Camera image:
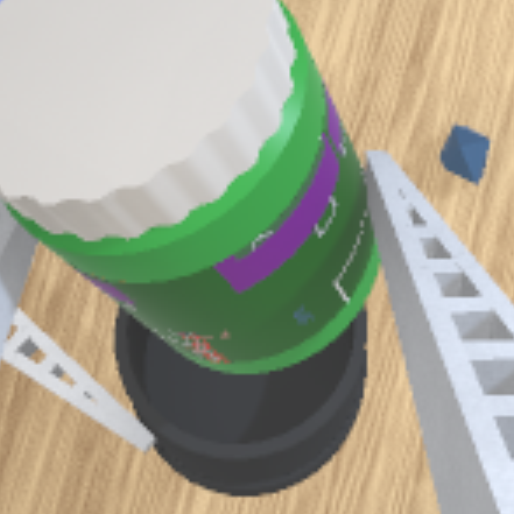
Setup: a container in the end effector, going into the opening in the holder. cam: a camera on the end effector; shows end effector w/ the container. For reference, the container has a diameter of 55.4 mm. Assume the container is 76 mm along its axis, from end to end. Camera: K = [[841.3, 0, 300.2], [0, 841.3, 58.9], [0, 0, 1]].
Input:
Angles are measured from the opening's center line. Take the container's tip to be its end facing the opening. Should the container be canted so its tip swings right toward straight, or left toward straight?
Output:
Left

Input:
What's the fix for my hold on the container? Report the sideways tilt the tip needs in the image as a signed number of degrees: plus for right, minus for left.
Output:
-15°

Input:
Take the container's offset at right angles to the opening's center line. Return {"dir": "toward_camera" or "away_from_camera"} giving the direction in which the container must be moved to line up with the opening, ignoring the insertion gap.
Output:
{"dir": "toward_camera"}

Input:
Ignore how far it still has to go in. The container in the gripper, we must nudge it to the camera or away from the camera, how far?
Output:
To the camera, 3.9 mm.

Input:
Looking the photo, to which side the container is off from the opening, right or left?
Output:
Right

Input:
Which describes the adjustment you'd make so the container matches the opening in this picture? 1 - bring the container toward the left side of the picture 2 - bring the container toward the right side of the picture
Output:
1

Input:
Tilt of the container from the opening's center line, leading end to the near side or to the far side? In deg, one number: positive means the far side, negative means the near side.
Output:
-3

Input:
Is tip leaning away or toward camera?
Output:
toward

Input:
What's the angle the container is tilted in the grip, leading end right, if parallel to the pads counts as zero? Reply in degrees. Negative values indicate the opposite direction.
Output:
+20

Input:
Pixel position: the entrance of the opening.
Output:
[241, 321]

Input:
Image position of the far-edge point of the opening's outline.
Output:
[226, 219]

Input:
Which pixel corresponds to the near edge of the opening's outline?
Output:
[257, 441]

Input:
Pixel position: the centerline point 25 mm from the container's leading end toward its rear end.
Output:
[223, 197]

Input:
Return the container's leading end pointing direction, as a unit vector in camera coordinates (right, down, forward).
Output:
[0.27, 0.57, 0.77]

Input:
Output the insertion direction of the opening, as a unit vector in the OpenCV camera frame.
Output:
[0.01, 0.59, 0.81]

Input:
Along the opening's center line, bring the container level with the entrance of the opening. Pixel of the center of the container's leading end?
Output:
[268, 301]
